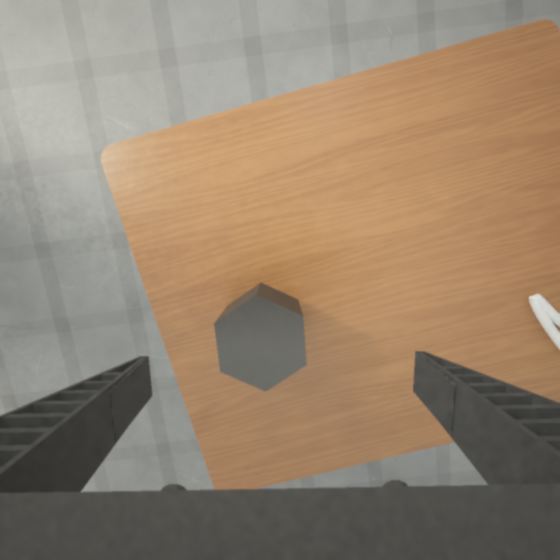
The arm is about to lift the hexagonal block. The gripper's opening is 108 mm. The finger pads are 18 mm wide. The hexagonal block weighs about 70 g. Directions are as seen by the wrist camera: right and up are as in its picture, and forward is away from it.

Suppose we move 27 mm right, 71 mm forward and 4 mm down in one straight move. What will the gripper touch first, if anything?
The hexagonal block
